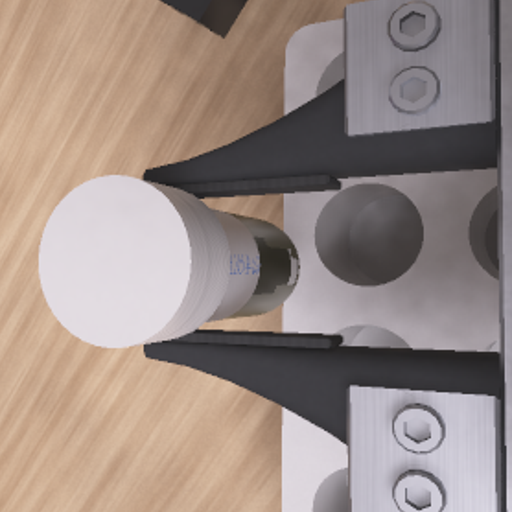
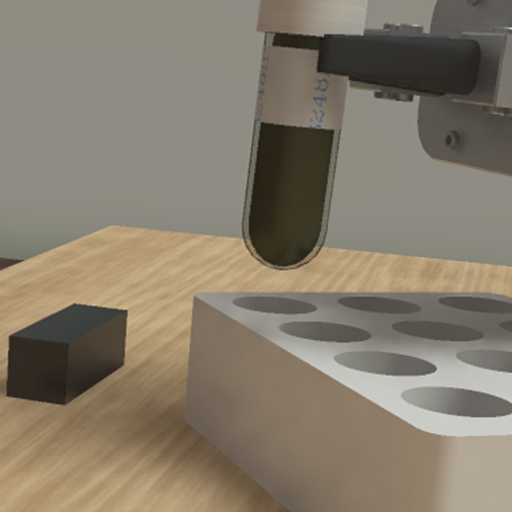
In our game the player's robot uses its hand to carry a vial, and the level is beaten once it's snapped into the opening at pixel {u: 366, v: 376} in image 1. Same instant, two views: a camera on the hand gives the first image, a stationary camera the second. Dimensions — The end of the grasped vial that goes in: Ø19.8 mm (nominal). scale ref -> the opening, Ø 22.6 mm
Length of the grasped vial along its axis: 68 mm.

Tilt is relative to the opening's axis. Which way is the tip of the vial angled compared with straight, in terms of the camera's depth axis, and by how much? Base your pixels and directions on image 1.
Away from the camera, 2°
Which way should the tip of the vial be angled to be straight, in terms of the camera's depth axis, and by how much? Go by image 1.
Toward the camera, 2°
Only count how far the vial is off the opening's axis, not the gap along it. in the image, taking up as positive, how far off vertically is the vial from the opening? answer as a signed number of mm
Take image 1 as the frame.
+26.5 mm
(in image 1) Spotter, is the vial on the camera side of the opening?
No
